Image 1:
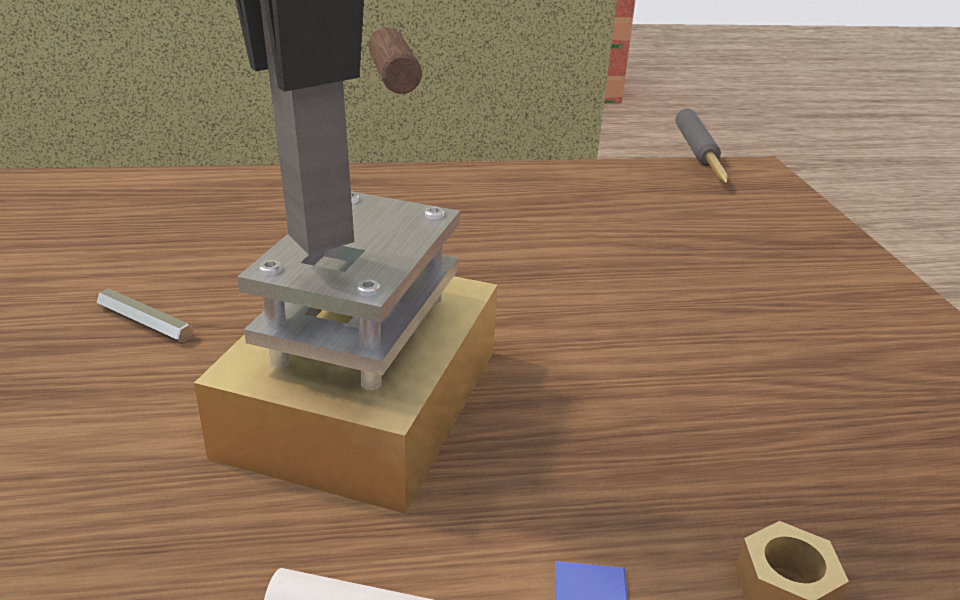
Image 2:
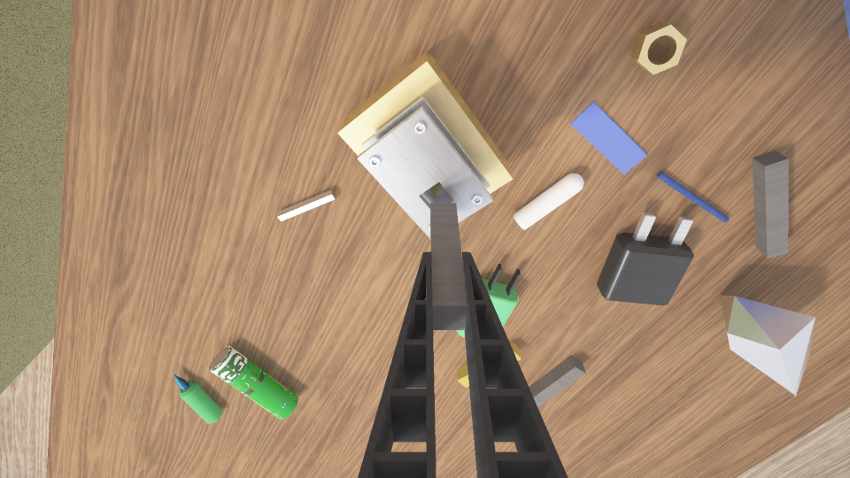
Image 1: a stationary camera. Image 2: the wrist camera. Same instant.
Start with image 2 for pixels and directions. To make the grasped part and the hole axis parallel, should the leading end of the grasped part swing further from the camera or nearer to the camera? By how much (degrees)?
2 degrees further

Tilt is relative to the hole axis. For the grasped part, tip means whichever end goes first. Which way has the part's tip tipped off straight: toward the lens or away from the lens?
Toward the lens, by 2°.

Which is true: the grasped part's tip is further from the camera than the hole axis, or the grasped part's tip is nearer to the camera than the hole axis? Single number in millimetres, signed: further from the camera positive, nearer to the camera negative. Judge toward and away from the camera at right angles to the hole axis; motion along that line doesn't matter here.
4.3

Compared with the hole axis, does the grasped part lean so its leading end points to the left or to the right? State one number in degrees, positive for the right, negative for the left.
-1
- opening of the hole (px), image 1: [333, 256]
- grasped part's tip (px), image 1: [321, 238]
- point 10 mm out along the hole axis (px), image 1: [331, 219]
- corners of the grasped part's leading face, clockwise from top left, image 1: [288, 234], [332, 222], [354, 242], [309, 255]
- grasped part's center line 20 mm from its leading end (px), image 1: [313, 159]
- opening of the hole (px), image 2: [436, 197]
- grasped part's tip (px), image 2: [443, 213]
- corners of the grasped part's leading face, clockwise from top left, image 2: [430, 202], [456, 202], [455, 224], [430, 224]
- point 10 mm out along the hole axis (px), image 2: [436, 208]
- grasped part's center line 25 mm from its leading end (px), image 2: [444, 246]
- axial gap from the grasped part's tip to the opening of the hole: 7.3 mm
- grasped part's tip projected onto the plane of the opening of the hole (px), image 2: [442, 205]
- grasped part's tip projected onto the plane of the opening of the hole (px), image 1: [323, 265]

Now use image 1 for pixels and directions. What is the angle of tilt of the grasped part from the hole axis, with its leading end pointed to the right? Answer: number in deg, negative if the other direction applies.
2

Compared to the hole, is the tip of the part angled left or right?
Right.

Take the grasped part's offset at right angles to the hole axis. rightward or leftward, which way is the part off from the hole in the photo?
leftward
